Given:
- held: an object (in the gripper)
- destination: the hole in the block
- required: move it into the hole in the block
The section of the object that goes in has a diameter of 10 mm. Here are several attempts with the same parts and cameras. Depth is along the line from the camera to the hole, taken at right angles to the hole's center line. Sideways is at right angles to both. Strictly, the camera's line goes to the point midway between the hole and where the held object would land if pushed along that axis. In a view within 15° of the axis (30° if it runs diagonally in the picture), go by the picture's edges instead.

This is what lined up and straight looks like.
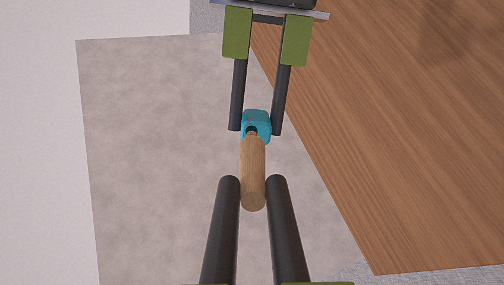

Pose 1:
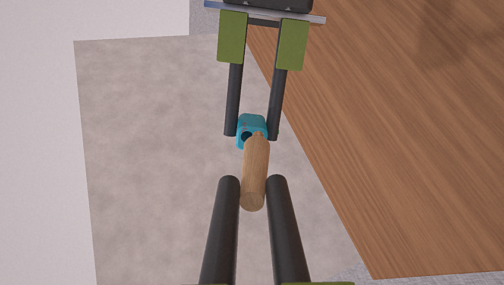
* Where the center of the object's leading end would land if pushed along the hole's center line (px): (257, 133)

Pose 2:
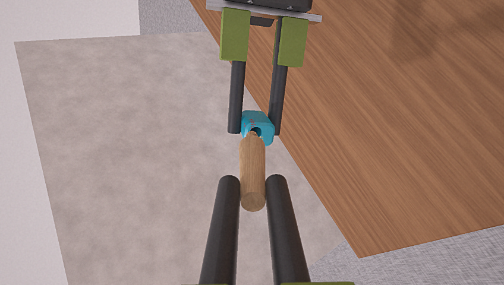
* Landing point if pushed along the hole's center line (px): (249, 131)

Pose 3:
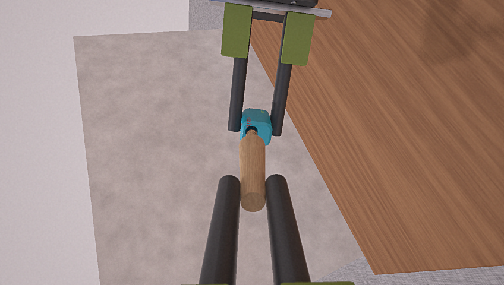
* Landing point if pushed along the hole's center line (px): (251, 131)

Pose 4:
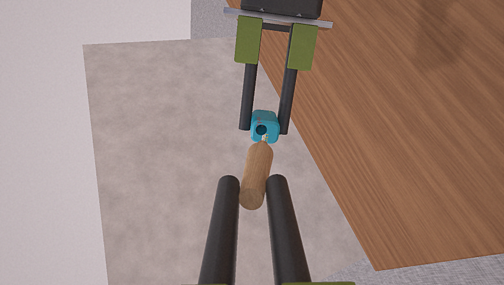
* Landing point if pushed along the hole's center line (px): (260, 132)

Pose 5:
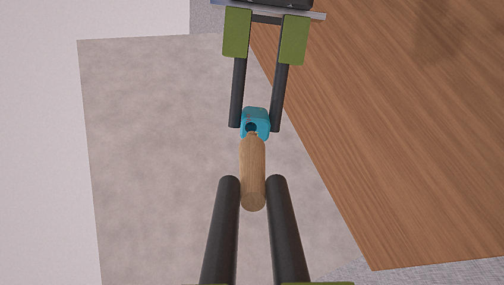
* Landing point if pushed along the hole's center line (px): (251, 127)

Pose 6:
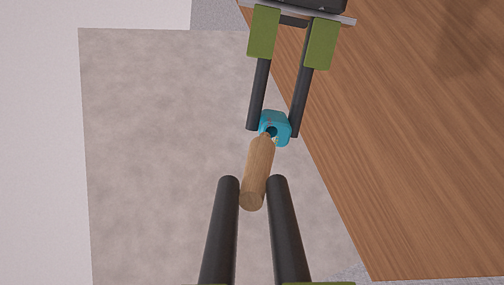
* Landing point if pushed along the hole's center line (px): (264, 132)

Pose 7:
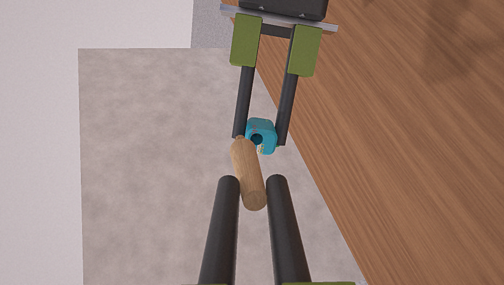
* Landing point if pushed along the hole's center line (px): (240, 138)
